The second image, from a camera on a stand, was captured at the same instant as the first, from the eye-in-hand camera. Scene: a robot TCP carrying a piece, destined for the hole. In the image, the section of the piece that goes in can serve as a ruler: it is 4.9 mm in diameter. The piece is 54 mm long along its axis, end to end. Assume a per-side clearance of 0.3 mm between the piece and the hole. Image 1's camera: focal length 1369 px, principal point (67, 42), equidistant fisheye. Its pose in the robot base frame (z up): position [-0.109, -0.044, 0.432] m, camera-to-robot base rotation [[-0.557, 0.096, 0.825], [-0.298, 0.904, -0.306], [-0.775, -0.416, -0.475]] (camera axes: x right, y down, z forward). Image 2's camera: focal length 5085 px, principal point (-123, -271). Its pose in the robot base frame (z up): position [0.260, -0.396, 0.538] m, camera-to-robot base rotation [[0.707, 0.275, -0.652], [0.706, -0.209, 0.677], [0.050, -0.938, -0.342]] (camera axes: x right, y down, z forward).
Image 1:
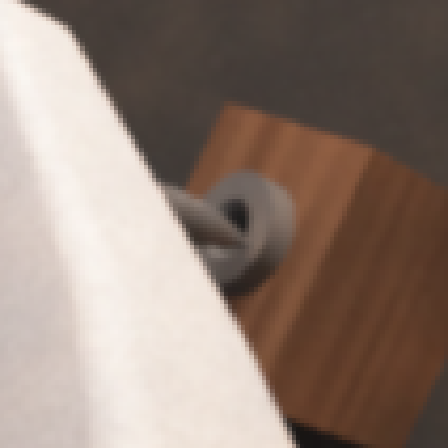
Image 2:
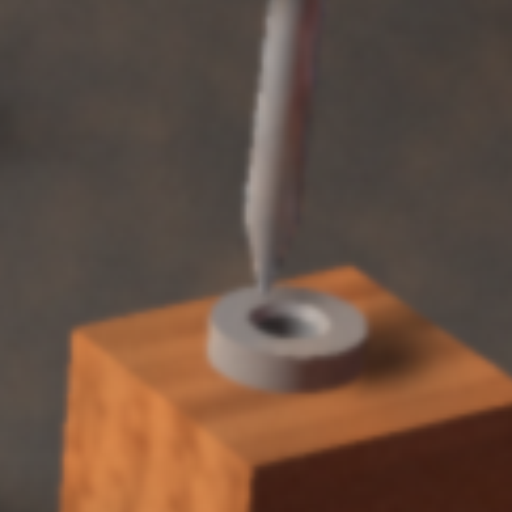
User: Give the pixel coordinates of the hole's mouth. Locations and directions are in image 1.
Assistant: (227, 228)
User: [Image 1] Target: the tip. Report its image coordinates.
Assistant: (249, 246)
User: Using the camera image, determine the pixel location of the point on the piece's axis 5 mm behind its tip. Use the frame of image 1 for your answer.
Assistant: (216, 232)
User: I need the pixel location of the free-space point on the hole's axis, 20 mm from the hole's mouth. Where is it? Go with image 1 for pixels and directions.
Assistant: (90, 162)
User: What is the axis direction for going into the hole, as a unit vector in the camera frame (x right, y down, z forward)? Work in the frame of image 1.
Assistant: [0.78, 0.42, 0.48]
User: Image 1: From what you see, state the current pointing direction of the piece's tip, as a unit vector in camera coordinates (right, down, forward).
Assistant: [0.79, 0.39, 0.47]
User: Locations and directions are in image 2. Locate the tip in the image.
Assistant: (263, 293)
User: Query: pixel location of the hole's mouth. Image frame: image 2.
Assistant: (288, 320)
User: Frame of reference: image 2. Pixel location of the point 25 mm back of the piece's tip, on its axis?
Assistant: (294, 35)
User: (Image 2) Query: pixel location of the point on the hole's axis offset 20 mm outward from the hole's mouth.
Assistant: (306, 114)
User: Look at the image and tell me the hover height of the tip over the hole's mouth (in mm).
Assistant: 0.2 mm
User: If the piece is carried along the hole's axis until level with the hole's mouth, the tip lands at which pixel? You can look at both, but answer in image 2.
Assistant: (263, 295)
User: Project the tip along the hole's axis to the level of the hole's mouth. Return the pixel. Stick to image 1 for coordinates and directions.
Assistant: (250, 246)
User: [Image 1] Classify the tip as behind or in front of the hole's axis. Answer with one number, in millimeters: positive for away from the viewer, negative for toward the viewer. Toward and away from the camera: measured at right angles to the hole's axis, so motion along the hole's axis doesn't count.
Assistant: -5.2
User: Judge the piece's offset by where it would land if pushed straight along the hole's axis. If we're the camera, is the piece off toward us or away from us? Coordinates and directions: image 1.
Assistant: toward us
